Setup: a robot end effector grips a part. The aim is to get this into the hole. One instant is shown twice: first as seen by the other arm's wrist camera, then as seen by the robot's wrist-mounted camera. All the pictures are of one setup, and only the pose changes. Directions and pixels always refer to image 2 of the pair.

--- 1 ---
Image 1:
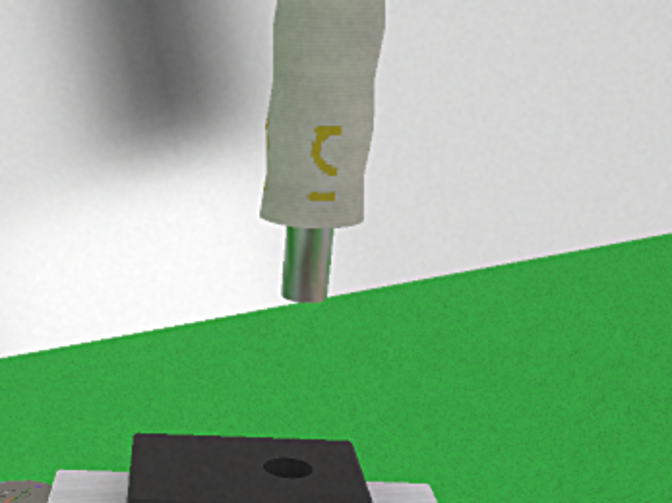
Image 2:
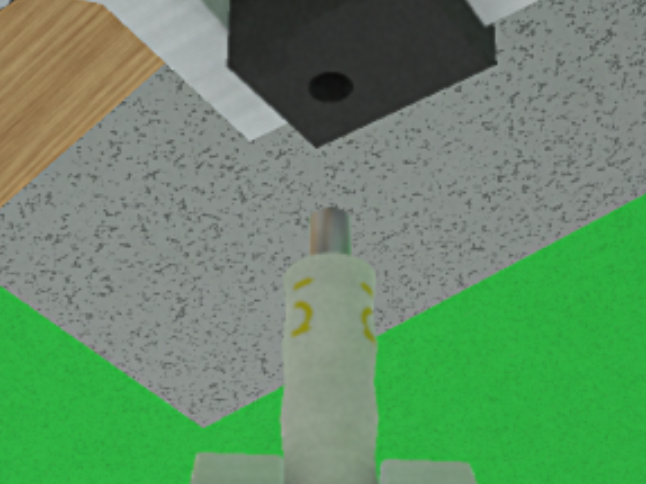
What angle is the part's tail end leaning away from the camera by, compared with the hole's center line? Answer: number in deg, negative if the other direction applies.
0.0

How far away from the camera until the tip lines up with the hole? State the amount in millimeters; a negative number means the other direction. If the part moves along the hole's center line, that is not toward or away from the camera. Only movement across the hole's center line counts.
0

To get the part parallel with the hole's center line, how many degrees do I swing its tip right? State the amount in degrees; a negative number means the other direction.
0.0
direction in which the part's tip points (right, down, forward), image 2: [0.06, -0.90, 0.43]
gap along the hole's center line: 21 mm

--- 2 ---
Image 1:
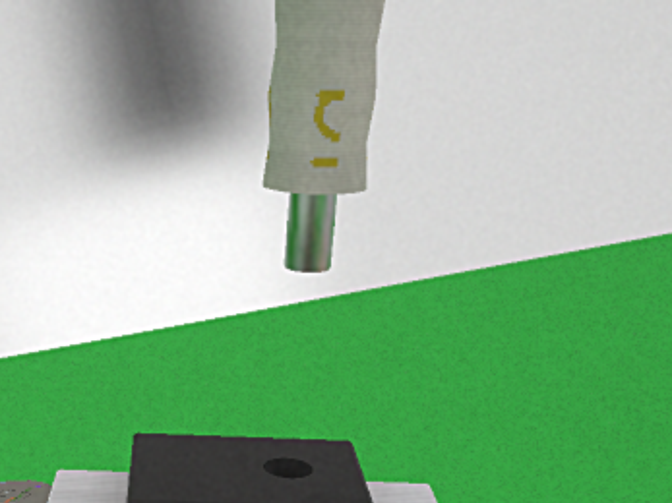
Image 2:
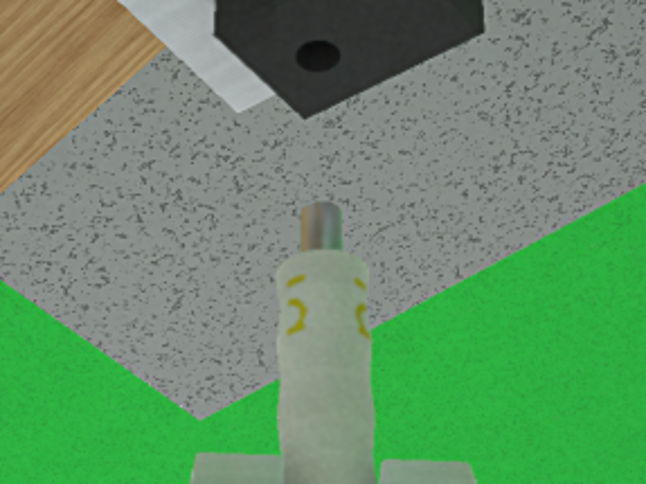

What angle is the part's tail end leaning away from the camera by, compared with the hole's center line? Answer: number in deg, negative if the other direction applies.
2.1

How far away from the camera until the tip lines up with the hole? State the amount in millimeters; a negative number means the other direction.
-1

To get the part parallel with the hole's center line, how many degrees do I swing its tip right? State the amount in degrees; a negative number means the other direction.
1.5
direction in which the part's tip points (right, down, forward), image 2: [0.03, -0.92, 0.40]
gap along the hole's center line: 24 mm

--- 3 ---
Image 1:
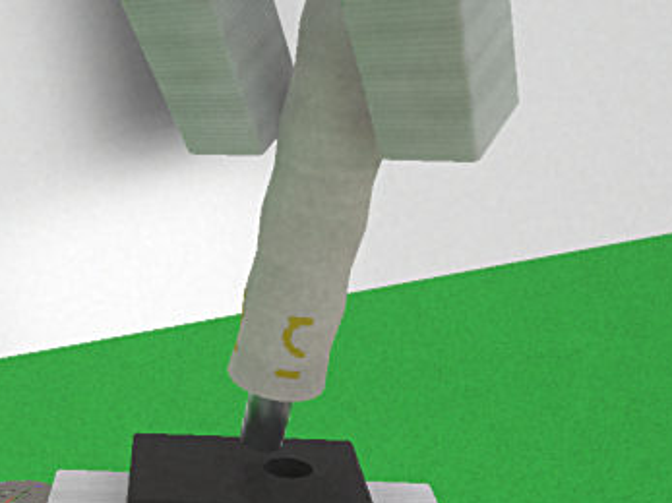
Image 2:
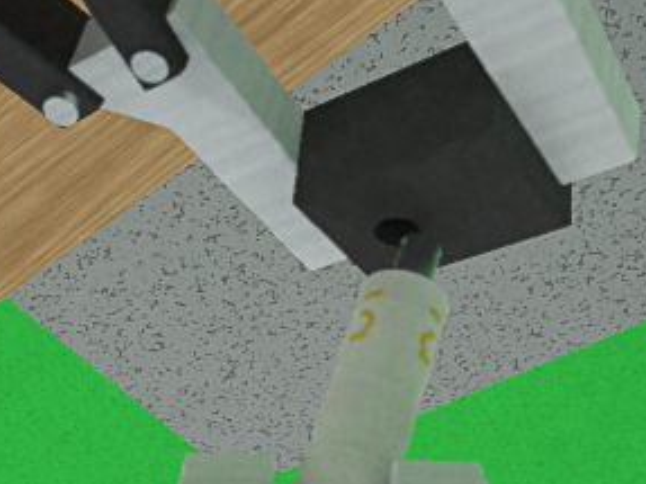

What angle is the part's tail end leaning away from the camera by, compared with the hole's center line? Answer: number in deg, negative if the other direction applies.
-3.9

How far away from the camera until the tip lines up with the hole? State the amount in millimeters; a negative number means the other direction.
1

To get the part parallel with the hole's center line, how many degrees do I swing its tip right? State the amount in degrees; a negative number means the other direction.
-10.4
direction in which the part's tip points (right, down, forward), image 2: [0.33, -0.82, 0.46]
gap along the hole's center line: 3 mm

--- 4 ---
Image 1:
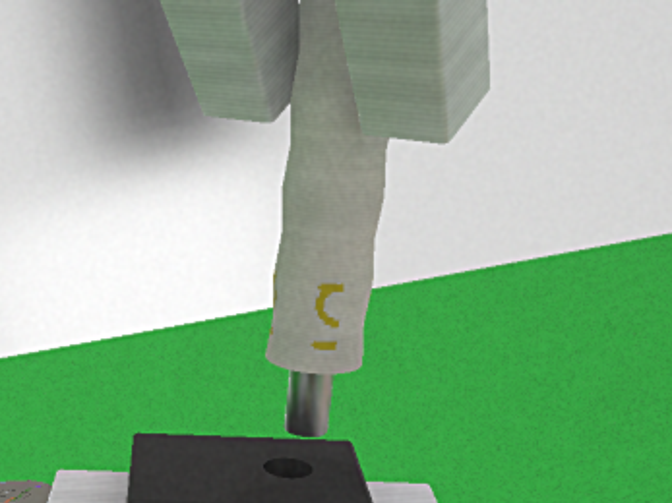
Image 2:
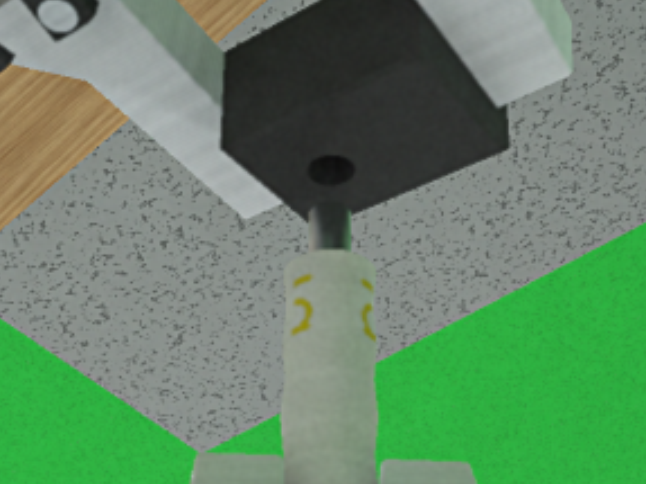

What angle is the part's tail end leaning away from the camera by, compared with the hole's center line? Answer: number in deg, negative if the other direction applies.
2.0

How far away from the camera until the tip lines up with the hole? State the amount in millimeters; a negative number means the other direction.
-3

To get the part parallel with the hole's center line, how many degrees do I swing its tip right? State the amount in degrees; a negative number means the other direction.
0.0
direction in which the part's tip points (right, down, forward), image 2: [0.06, -0.92, 0.40]
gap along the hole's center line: 4 mm

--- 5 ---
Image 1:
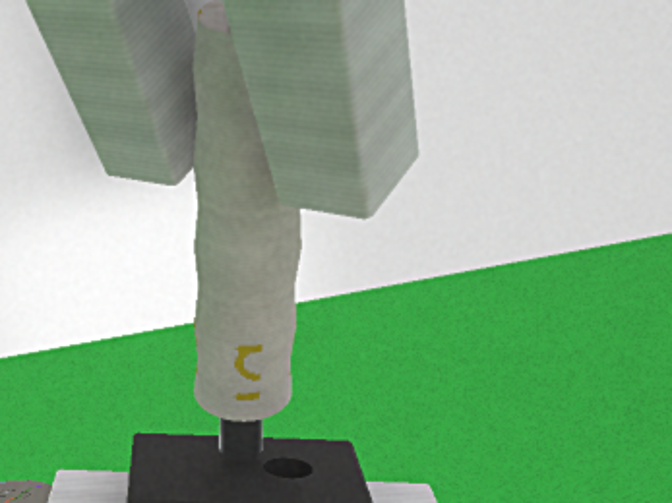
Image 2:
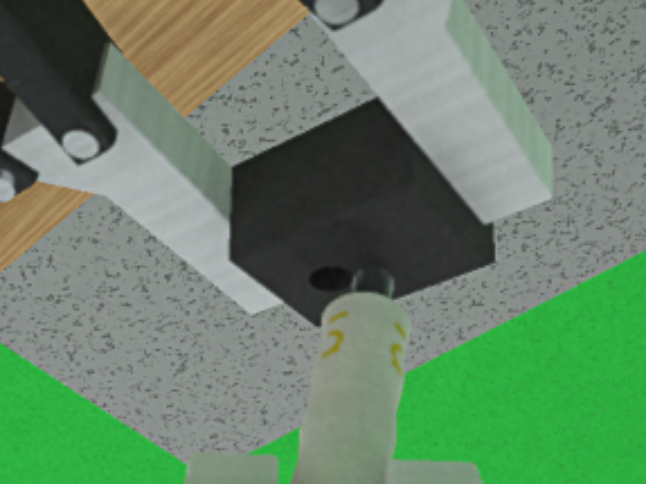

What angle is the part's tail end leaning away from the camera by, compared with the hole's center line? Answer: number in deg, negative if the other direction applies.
-16.4

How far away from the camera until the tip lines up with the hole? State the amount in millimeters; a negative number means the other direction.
2

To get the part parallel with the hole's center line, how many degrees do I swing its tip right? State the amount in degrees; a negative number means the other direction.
-6.9
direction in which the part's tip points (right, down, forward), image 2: [0.21, -0.74, 0.64]
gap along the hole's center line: 2 mm

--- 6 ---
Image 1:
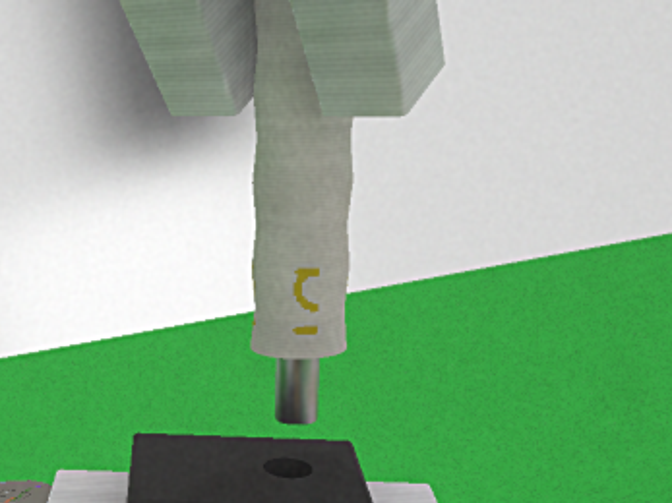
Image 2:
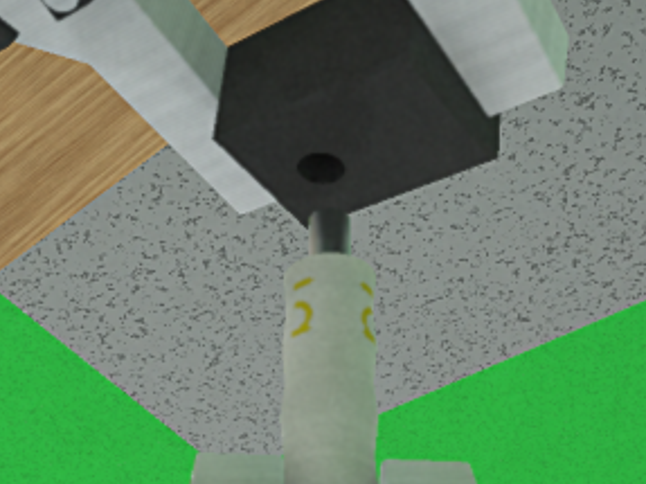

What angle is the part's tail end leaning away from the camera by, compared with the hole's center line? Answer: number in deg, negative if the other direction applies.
1.5

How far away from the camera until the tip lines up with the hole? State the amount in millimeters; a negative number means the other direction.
-4

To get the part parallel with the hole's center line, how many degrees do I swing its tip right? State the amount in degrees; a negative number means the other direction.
5.1
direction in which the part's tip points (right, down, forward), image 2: [0.06, -0.90, 0.43]
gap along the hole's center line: 5 mm
